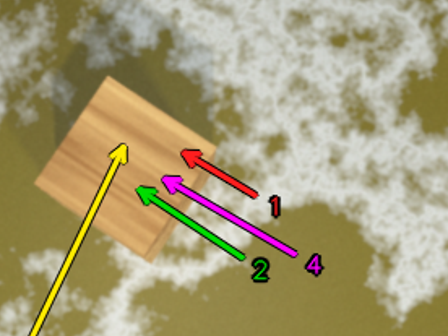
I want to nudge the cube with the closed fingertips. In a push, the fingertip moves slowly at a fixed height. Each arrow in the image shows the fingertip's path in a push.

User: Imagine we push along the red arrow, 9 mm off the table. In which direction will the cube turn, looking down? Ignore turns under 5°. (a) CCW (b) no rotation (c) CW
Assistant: a
